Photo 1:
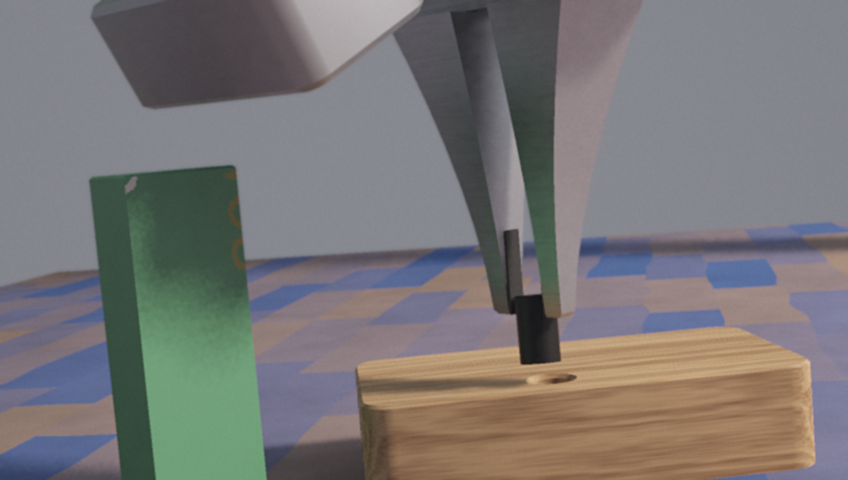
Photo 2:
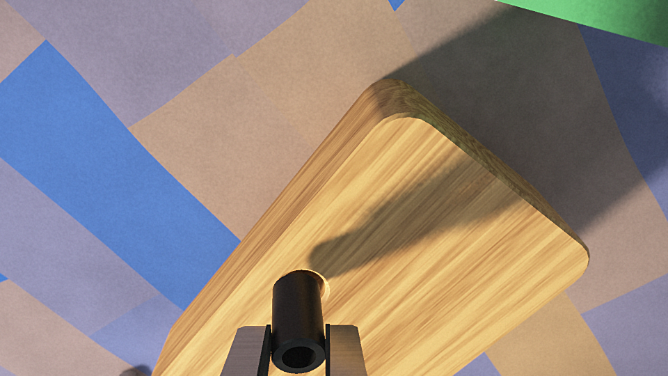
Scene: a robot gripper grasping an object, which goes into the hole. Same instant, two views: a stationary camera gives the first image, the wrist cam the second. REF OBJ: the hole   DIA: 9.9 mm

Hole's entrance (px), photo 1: (551, 378)
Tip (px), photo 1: (540, 362)
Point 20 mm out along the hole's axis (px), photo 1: (545, 293)
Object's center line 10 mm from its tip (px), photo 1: (536, 318)
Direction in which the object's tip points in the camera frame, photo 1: [0.09, 1.00, -0.03]
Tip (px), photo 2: (296, 290)
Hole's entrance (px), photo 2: (302, 290)
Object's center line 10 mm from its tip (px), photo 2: (297, 330)
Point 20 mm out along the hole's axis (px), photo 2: (296, 368)
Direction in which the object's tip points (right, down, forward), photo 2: [-0.10, -0.54, 0.84]
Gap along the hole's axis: 4.7 mm
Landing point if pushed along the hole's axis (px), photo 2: (297, 275)
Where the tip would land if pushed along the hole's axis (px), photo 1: (542, 382)
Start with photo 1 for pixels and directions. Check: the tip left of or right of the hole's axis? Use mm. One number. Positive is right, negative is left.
-2.2
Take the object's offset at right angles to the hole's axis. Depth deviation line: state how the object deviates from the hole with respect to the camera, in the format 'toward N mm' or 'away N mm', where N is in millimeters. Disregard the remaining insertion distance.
toward 3.7 mm
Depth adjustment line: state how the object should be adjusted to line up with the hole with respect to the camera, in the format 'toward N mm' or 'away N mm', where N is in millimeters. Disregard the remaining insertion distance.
away 3.7 mm
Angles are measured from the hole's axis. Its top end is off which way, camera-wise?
Away from the camera.
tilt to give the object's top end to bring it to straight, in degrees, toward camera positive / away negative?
+7°
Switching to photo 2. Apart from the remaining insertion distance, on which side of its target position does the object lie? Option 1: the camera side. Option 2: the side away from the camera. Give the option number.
1
